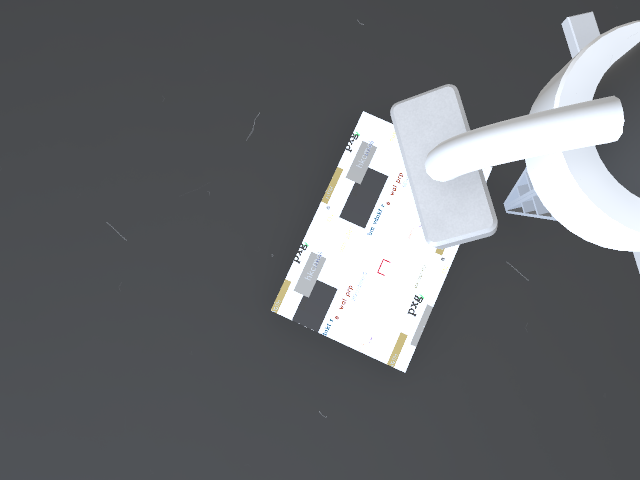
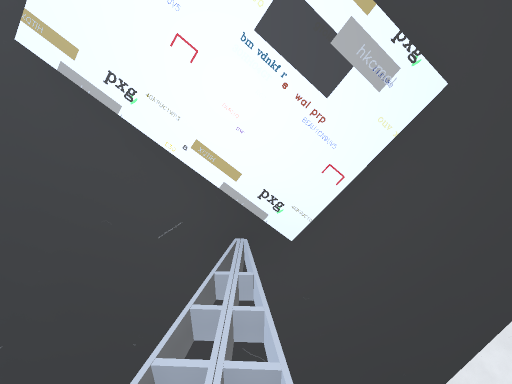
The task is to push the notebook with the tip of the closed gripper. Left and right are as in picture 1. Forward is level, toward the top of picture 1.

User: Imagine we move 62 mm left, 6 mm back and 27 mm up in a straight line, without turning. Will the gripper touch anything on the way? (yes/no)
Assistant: no
